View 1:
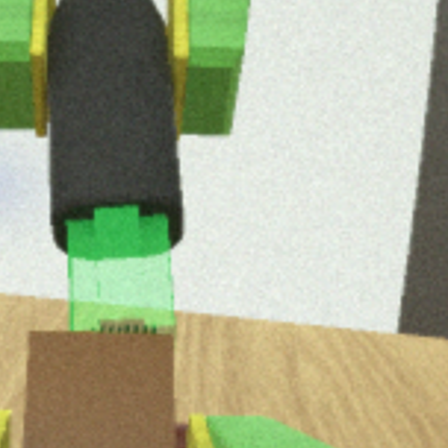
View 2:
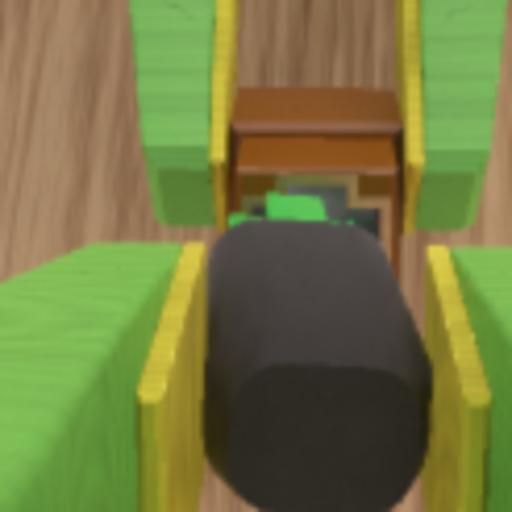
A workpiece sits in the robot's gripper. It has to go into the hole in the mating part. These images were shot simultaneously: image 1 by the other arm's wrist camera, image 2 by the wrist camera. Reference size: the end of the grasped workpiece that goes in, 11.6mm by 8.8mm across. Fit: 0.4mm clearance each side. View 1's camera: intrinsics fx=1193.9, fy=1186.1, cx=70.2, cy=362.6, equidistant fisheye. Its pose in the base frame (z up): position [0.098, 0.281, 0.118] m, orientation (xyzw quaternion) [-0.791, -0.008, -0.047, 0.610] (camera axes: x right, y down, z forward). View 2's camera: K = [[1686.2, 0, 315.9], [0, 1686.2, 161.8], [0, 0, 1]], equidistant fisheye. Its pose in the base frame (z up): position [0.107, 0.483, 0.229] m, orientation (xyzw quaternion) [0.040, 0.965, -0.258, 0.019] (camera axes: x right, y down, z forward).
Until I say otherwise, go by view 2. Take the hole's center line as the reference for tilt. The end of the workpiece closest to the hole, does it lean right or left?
It leans left.
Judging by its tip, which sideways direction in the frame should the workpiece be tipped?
Right
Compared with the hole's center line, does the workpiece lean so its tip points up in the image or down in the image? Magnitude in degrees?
Down, 0.2°
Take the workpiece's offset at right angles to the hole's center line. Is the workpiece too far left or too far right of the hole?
left
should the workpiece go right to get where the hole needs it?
yes
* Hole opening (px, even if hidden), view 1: (100, 361)
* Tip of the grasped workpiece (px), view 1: (123, 343)
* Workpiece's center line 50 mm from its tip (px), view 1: (105, 16)
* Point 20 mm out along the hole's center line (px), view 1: (104, 212)
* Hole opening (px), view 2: (315, 244)
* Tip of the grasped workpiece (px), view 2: (289, 251)
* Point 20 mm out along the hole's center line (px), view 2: (316, 302)
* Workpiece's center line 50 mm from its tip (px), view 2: (323, 437)
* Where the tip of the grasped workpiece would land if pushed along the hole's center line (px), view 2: (289, 245)
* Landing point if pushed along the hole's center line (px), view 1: (123, 362)
